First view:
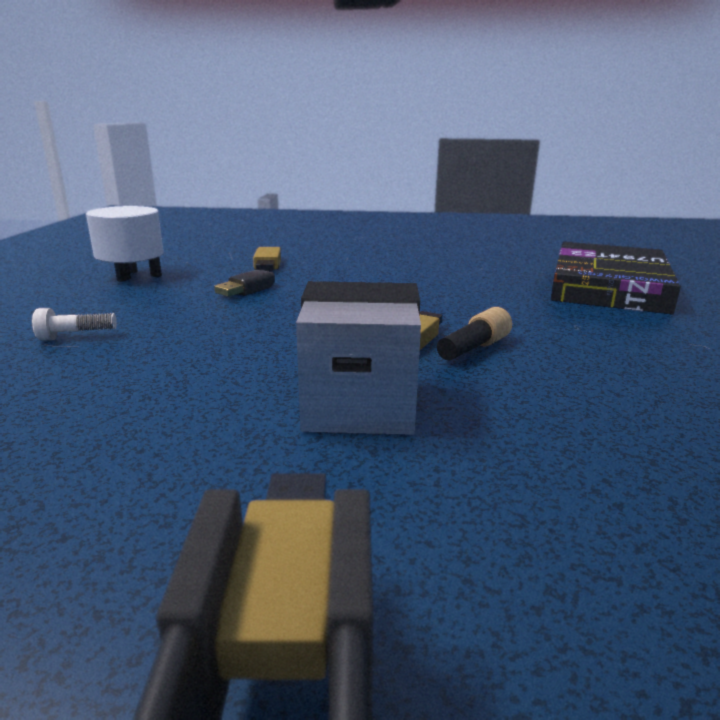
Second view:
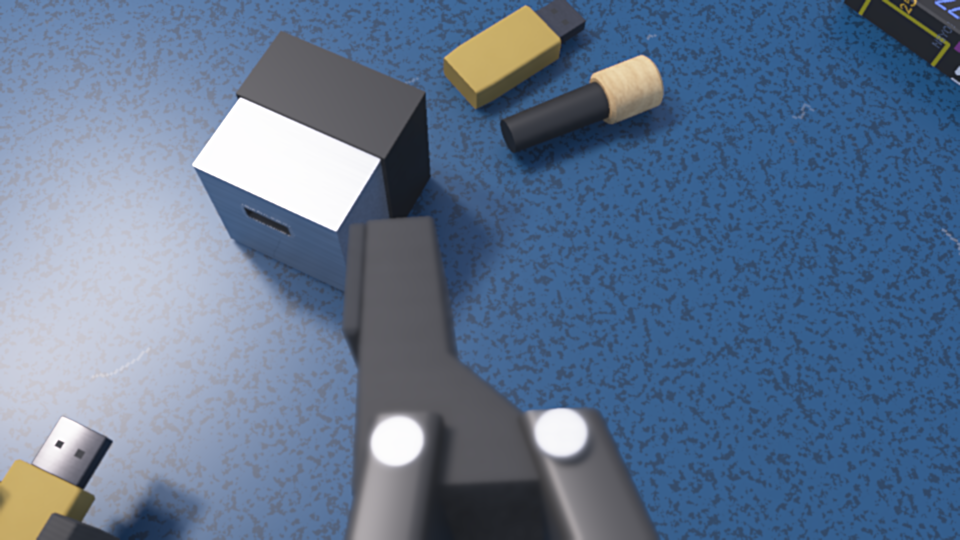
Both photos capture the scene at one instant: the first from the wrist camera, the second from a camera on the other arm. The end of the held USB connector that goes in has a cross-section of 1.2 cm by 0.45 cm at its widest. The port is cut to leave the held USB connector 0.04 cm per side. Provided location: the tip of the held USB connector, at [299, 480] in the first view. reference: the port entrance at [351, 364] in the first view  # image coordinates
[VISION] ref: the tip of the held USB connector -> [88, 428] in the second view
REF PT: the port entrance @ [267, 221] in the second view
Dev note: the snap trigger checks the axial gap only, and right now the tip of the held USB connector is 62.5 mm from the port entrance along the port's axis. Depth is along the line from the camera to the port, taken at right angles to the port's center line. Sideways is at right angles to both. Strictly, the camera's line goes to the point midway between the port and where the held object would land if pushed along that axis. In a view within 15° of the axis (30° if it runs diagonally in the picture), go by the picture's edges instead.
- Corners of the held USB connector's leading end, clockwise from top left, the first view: [271, 472], [326, 472], [326, 489], [272, 489]
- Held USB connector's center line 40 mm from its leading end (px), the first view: [275, 637]
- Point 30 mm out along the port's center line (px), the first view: [347, 409]
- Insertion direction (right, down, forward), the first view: [0.03, -0.41, 0.91]
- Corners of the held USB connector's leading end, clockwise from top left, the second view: [61, 414], [106, 436], [114, 441], [69, 419]
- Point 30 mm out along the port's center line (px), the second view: [200, 322]
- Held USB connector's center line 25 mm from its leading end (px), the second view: [22, 532]
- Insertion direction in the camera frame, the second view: [0.44, -0.82, 0.37]
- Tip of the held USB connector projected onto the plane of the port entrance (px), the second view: [237, 207]
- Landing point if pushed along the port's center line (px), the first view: [324, 364]
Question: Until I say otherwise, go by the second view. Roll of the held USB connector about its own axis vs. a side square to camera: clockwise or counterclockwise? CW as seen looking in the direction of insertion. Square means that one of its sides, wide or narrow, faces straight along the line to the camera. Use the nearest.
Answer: Counterclockwise
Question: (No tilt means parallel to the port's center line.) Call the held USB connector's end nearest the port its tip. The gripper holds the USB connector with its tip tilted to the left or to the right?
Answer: The tip is tilted to the left.
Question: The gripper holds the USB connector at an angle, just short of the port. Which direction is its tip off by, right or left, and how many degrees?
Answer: Left, 2 degrees
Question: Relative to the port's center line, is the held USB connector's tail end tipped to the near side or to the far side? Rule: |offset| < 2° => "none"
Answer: none
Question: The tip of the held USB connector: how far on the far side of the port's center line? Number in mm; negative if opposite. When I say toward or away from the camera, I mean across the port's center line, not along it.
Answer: +4.0
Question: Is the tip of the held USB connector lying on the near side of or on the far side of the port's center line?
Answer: Far side
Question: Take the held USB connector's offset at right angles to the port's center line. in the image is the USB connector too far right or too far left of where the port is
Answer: too far left
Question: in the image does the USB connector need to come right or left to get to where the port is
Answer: right
